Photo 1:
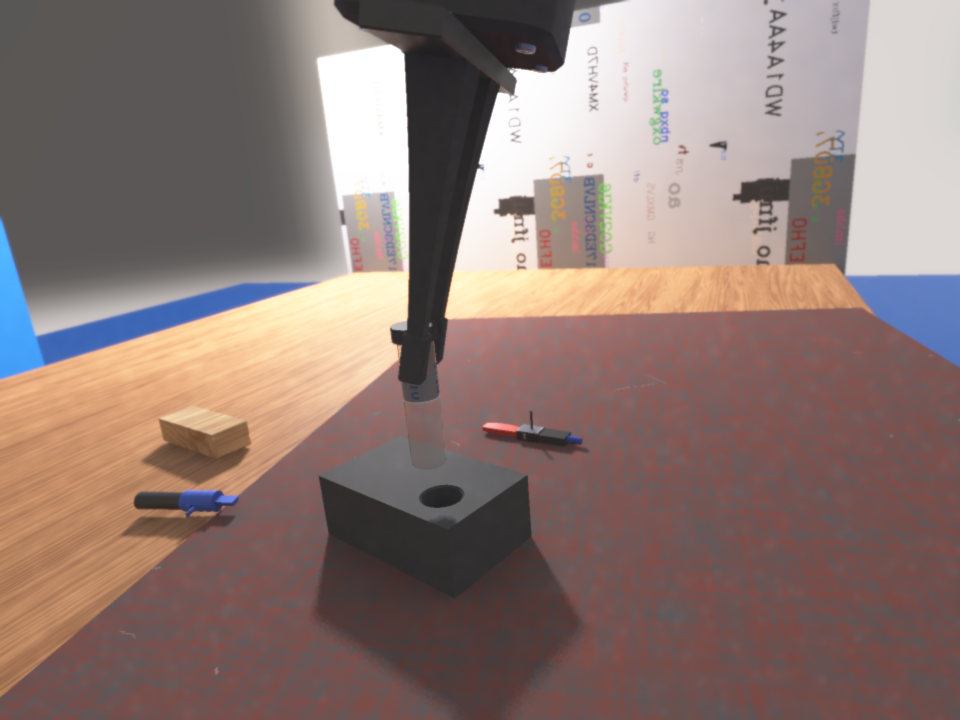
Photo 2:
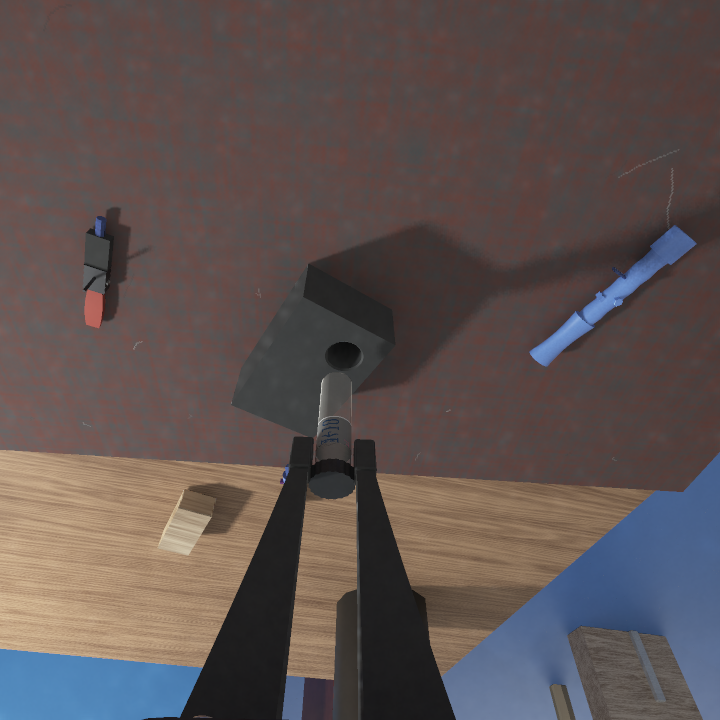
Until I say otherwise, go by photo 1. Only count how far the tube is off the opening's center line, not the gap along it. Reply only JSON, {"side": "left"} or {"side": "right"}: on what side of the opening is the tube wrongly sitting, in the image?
{"side": "left"}
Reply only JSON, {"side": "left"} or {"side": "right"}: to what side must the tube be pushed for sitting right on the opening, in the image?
{"side": "right"}
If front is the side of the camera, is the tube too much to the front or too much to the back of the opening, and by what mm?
Too much to the back, 4 mm.
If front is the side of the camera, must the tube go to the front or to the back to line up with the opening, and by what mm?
To the front, 4 mm.
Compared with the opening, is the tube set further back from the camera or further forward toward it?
Further back
